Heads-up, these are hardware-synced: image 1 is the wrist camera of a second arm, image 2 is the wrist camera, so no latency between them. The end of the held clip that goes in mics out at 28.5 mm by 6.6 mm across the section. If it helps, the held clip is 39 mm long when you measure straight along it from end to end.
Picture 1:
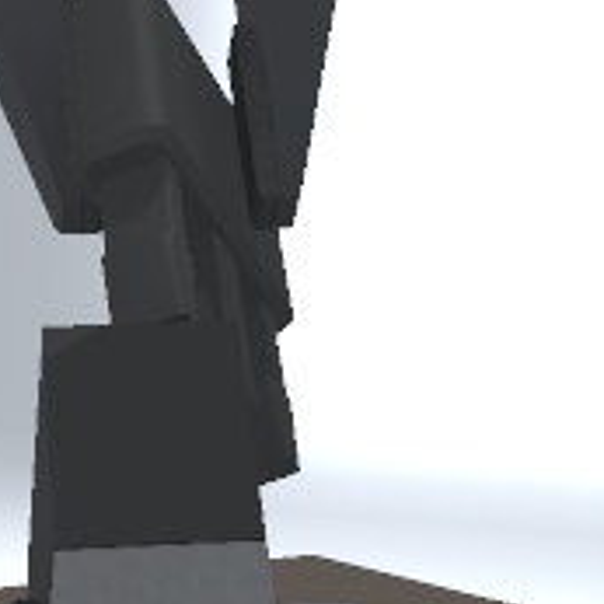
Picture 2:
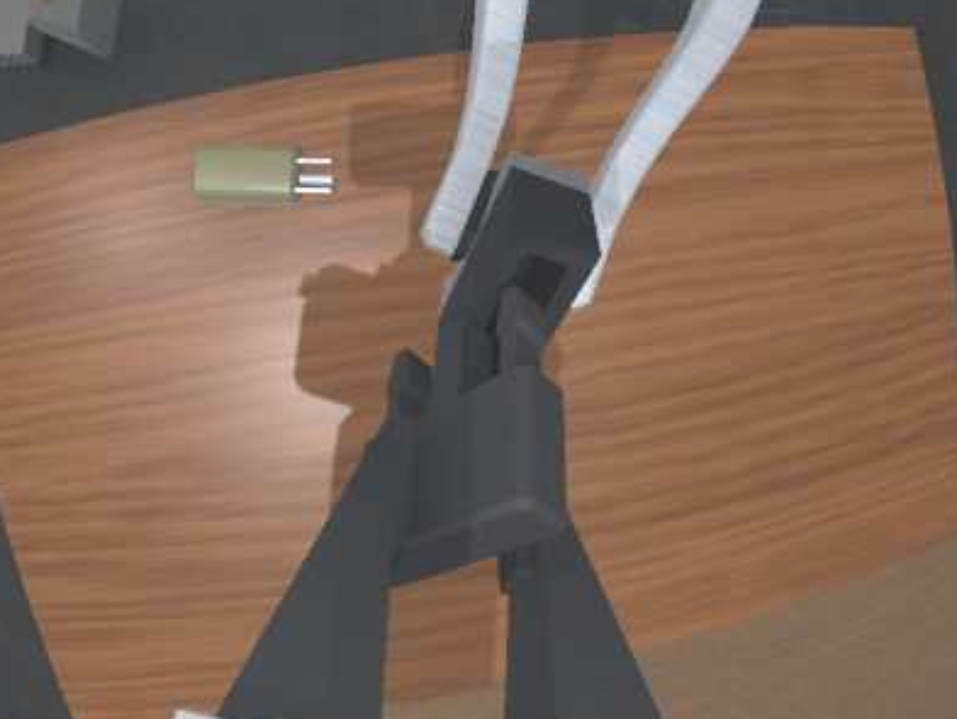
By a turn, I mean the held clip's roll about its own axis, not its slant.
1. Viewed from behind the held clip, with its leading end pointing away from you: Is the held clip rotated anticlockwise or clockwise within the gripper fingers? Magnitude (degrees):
28 degrees clockwise
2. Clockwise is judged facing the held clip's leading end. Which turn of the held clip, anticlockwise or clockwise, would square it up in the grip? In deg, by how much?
28 degrees clockwise
